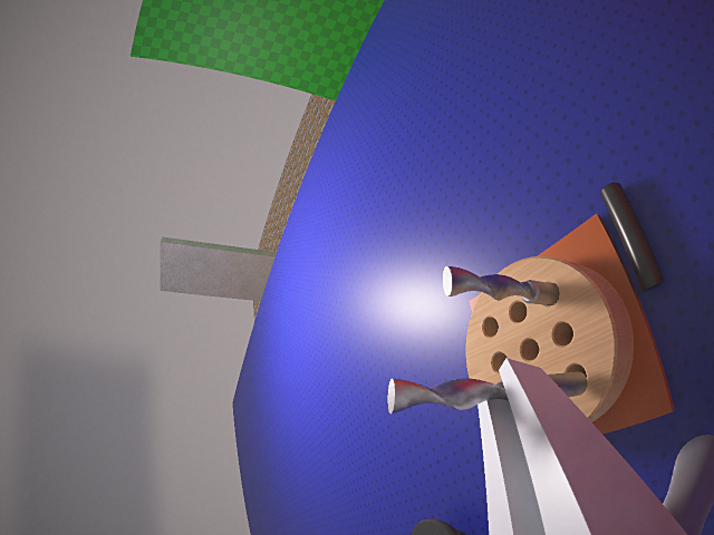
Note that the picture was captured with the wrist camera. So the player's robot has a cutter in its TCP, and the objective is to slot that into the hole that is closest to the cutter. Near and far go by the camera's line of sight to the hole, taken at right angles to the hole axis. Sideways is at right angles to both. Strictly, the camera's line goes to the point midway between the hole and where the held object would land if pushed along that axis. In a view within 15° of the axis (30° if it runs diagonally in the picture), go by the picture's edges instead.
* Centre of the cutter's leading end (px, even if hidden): (579, 383)
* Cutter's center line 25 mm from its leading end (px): (547, 387)
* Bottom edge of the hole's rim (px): (577, 388)
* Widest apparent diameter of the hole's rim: 24 px
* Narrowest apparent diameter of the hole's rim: 21 px
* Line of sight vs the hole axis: 27°
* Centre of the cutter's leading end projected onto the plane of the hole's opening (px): (582, 382)
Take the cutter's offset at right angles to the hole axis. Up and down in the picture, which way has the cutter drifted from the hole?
Down
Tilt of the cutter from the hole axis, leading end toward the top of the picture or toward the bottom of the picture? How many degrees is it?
Down, 5°
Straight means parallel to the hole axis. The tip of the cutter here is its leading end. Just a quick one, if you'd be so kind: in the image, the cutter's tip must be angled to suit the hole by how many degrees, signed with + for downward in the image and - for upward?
-5°
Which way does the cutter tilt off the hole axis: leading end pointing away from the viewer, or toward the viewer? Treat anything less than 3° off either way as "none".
Toward
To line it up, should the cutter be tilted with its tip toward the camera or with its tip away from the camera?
Tilt it 8° with its tip away from the camera.
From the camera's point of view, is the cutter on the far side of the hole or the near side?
The near side
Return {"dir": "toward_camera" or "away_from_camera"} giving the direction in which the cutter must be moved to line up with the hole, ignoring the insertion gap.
{"dir": "away_from_camera"}
